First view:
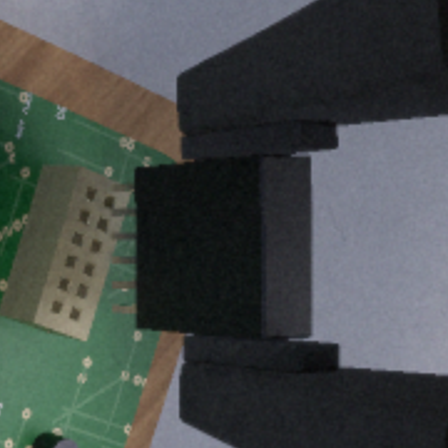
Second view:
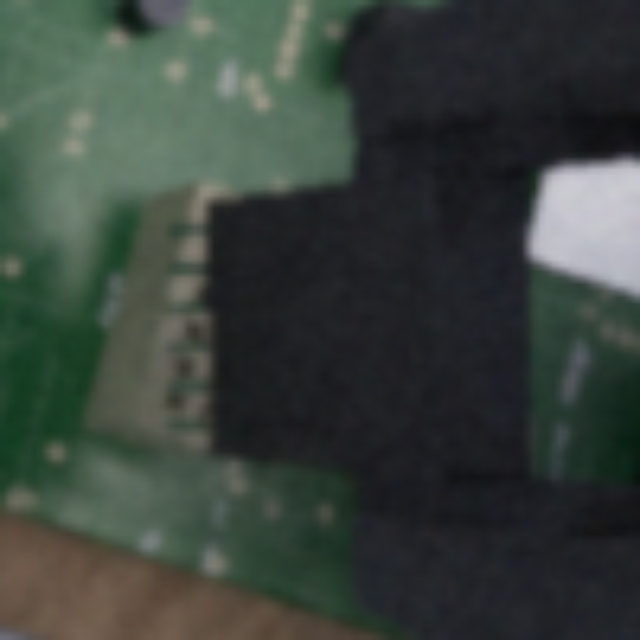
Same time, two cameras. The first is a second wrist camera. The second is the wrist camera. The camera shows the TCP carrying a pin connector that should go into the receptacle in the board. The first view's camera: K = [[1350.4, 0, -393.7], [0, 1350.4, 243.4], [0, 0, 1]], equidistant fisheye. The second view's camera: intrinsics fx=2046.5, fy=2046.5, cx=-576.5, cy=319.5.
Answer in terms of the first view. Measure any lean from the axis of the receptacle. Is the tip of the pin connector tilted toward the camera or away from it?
away

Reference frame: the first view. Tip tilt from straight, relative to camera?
4° away from the camera.

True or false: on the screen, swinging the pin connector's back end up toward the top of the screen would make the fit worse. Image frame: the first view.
True

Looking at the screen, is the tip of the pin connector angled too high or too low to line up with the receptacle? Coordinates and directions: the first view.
Too low

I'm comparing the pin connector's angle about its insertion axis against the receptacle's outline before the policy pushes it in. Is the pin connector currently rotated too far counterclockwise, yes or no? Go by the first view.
Yes.

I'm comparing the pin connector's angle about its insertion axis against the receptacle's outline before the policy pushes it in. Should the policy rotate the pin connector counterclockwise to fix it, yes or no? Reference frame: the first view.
No.

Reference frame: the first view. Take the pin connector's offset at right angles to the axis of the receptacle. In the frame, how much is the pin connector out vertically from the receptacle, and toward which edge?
1.1 mm, toward the top edge

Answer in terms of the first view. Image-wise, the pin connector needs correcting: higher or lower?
Lower

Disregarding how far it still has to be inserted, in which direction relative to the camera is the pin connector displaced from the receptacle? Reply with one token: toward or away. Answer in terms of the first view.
away

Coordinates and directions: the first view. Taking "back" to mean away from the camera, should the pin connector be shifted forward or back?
forward
